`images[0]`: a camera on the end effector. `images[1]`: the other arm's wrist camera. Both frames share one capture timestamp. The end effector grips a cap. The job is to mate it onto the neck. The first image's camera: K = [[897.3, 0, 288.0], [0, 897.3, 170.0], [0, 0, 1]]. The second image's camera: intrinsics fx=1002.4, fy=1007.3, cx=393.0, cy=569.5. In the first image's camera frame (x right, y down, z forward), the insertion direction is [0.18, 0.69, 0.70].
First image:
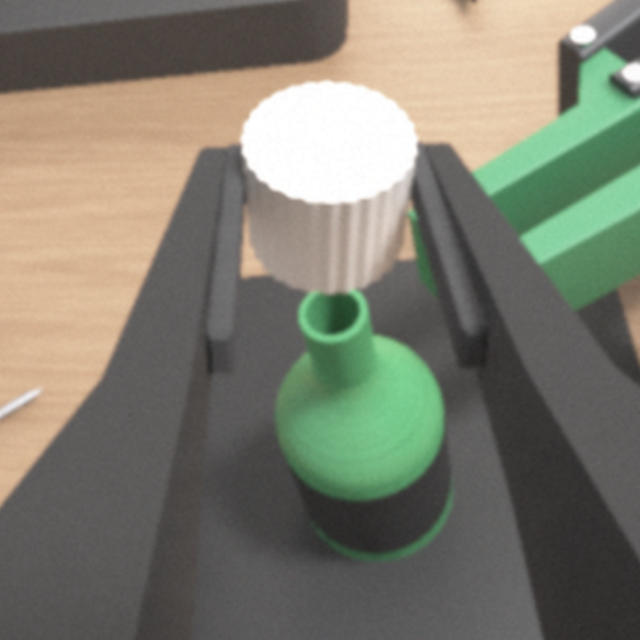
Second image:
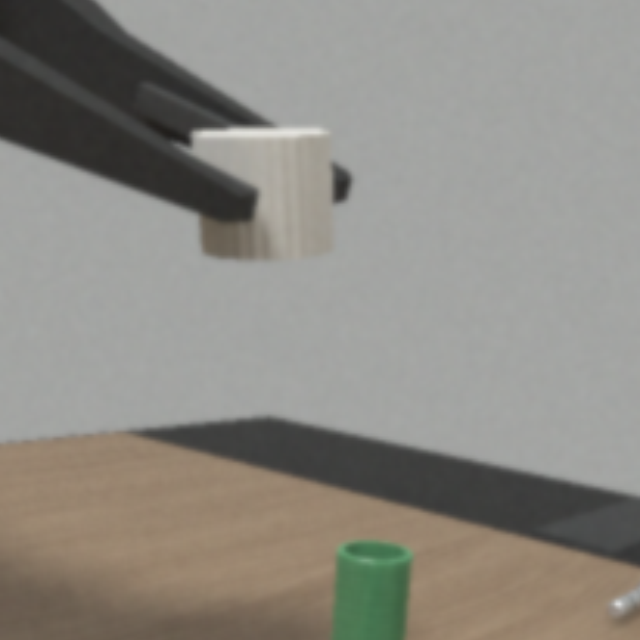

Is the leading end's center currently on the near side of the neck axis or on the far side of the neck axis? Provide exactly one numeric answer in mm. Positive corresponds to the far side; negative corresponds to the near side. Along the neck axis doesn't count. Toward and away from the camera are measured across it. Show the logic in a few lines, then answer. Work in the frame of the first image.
The first image: leading end at [326, 231], neck at [332, 311]
The second image: leading end at [268, 250], neck at [375, 550]
Let g be the gap along the axis, d the offset away from the first image's camera, and s the offset to the right in the first image
s ≈ 1.9 mm
In the first image it looks 9.2 mm out along the axis: 0.59 g + 0.81 d - 0.01 s = 9.2
In the second image it looks 40.2 mm out along the axis: 0.96 g - 0.09 d - 0.26 s = 40.2
Solving: g = 40.7 mm, d = -18.2 mm
Final answer: -18.2

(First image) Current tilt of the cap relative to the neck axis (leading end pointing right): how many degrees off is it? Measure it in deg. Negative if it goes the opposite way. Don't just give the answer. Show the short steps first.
Leading end at [326, 231]
10 mm back along its center line: [328, 170]
If it were straight, that would be at [312, 172]
The difference has a component of 15.7 px right
At about 9.21 px/mm, that's 15.7 / 9.21 = 1.7 mm
Its tail end leans asin(1.7 / 10) = 10° that way, so its leading end points left
Final answer: -10

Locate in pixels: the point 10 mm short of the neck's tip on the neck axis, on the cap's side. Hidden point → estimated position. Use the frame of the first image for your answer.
[322, 274]

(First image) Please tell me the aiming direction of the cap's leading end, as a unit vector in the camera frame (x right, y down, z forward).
[0.01, 0.70, 0.71]

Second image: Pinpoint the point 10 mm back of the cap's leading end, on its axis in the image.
[263, 172]

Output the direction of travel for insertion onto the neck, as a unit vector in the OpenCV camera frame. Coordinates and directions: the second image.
[-0.08, 0.95, 0.30]

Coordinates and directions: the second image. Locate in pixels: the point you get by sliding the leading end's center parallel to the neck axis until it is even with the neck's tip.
[258, 533]

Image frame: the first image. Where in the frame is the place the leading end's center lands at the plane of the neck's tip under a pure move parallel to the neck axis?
[368, 406]

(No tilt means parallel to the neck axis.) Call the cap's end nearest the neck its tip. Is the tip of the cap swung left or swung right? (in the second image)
It's swung right.
